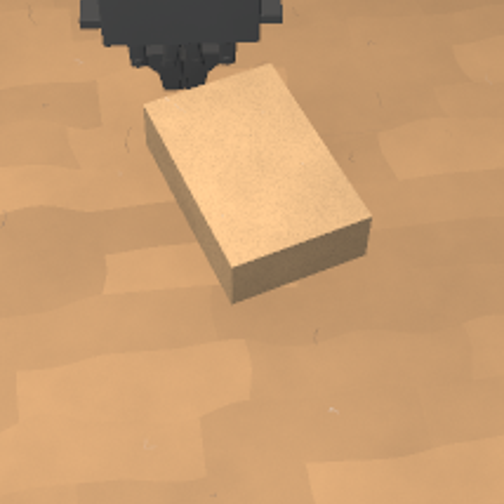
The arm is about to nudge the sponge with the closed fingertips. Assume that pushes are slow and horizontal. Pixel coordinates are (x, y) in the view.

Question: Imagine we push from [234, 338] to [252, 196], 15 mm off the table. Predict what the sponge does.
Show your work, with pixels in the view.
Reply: In the view, it goes mostly up.
The center of mass is at [252, 178].
The push's line passes through the center of mass.
Pushing up, through the center of mass, slides it with almost no turn.
Answer: It slides along with almost no turn.
